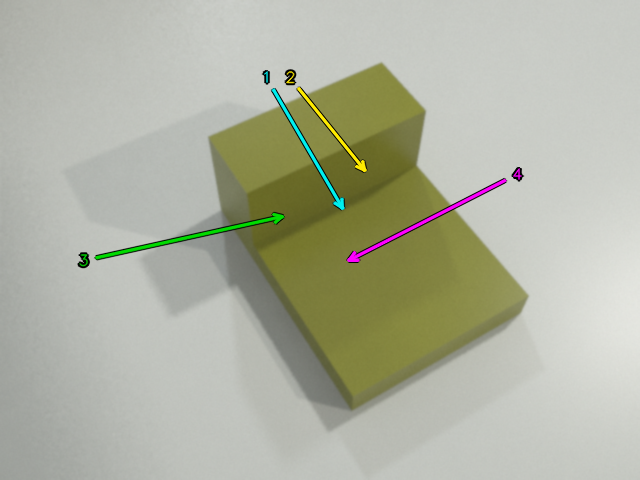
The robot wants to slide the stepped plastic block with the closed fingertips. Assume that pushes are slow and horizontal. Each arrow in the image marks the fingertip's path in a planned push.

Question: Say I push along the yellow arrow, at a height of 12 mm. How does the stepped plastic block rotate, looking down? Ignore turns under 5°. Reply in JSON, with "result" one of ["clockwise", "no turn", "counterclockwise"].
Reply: {"result": "clockwise"}
